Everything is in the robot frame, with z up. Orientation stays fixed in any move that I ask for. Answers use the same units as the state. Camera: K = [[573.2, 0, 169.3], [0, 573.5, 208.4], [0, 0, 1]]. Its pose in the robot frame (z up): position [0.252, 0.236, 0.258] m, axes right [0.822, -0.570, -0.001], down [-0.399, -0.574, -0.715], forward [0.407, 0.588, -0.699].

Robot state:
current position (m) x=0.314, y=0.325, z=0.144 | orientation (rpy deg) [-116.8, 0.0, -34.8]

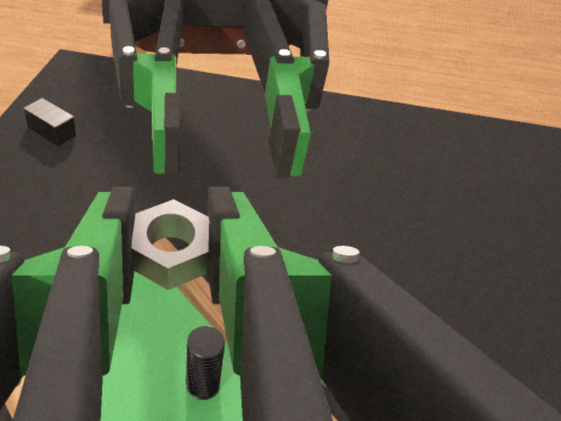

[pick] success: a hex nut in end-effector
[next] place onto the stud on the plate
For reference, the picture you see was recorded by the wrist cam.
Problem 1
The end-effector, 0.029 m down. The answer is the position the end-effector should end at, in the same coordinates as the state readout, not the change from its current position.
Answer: x=0.314, y=0.325, z=0.115
